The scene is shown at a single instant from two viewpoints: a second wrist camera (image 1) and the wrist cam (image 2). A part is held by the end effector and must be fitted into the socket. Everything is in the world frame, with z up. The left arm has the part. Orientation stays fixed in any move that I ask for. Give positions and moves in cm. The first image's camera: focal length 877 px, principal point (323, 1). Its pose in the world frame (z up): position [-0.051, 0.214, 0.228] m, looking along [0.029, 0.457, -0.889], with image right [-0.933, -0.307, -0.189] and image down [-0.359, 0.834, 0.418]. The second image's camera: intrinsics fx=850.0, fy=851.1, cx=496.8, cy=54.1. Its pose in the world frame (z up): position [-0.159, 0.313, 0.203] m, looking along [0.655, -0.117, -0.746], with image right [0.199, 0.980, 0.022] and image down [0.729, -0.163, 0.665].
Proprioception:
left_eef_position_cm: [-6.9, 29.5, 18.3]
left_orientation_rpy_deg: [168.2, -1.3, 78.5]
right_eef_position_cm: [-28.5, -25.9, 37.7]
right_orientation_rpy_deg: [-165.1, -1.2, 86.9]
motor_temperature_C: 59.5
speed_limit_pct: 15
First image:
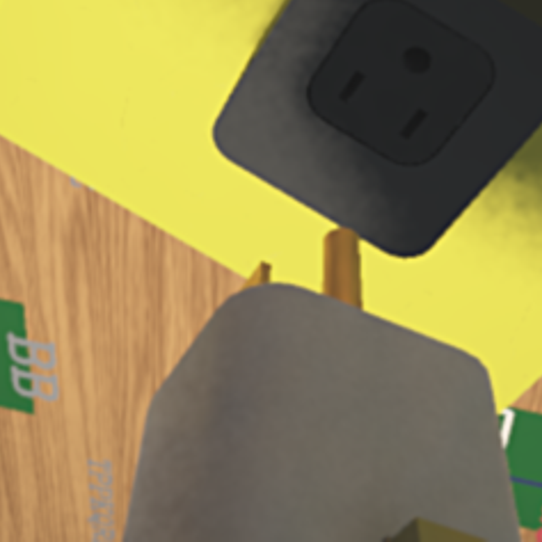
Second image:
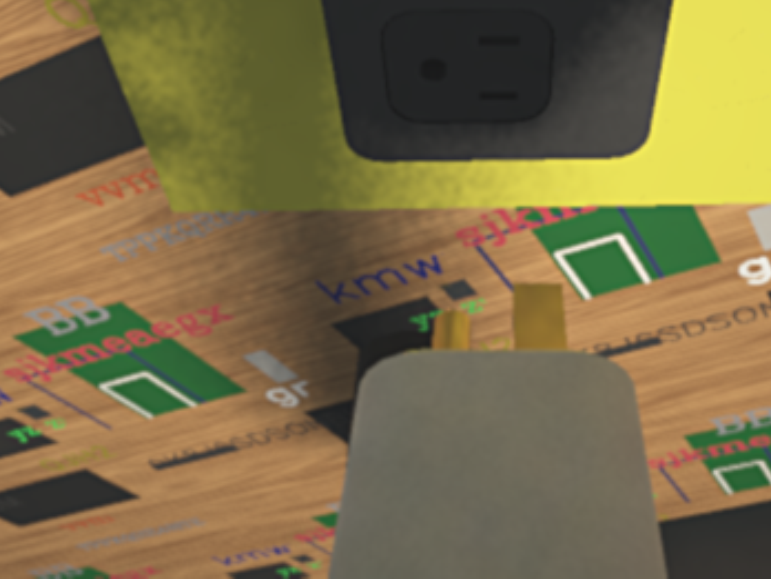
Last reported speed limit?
15%
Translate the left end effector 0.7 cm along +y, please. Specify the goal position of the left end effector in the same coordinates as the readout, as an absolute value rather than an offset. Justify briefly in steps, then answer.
Now at [-6.9, 29.5, 18.3]
Move by [0.0, 0.7, 0.0]
x: -6.9 + 0.0 = -6.9
y: 29.5 + 0.7 = 30.2
z: 18.3 + 0.0 = 18.3
=> [-6.9, 30.2, 18.3]
